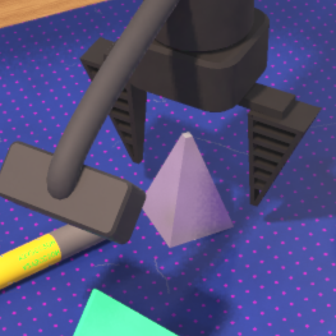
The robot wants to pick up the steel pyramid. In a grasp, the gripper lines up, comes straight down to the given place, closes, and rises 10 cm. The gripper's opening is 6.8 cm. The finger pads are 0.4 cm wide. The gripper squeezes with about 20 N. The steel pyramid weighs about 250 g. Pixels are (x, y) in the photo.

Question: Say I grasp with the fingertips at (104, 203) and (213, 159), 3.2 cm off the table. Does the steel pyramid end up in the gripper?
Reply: Yes
